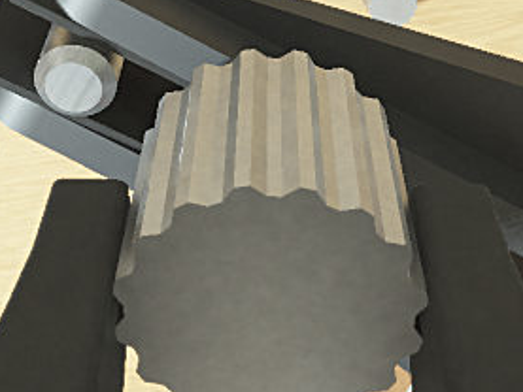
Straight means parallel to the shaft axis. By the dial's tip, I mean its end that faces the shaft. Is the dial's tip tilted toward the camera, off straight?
No.
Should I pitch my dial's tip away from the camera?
No.
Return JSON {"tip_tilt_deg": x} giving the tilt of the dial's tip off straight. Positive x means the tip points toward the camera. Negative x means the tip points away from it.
{"tip_tilt_deg": -3}
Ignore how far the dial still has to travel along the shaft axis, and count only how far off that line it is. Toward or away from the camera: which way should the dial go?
Toward the camera
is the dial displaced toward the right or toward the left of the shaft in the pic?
toward the right
